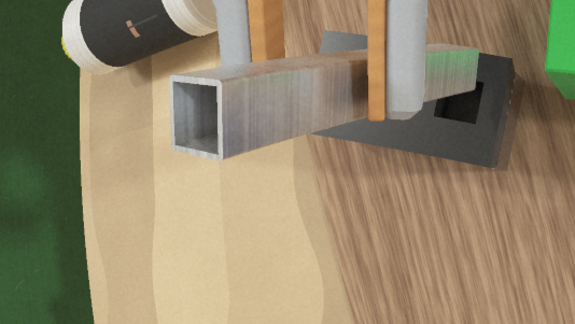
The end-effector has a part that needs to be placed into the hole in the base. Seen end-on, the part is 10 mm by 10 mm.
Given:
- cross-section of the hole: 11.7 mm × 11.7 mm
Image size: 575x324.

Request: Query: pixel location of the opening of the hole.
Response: [458, 99]
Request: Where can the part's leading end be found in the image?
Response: [457, 66]
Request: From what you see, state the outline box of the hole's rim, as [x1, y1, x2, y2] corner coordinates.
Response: [433, 74, 484, 124]
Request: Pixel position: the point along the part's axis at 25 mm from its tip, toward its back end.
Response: [403, 74]
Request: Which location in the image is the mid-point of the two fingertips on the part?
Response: [326, 109]
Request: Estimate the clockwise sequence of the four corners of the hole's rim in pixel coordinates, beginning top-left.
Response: [441, 74], [484, 82], [475, 124], [433, 116]
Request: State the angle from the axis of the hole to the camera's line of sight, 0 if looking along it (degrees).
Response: 10
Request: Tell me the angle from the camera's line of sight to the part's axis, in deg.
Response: 25
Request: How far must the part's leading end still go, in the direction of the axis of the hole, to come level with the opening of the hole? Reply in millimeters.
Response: Hard to tell from nearly end-on: probably 14 to 31 mm. A look from the side would settle it.
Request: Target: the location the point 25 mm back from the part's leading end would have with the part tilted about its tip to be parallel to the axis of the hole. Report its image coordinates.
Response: [439, 44]
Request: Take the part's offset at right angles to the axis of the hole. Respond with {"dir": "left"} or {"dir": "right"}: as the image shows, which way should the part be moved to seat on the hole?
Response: {"dir": "left"}
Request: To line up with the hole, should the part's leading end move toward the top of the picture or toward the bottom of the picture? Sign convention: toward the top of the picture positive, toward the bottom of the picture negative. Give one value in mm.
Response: -4.8
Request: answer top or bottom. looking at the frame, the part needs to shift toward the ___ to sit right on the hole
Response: bottom
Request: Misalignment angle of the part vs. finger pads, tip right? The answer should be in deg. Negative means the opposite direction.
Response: +25
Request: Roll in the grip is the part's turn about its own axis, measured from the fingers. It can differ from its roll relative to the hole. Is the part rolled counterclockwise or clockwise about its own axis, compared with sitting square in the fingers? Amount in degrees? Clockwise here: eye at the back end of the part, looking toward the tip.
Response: 3° clockwise
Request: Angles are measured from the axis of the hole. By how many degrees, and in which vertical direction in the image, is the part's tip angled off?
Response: 13° up
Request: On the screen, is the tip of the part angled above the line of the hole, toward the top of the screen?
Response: Yes
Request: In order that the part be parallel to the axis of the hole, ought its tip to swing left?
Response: Yes
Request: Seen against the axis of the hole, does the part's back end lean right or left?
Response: Left
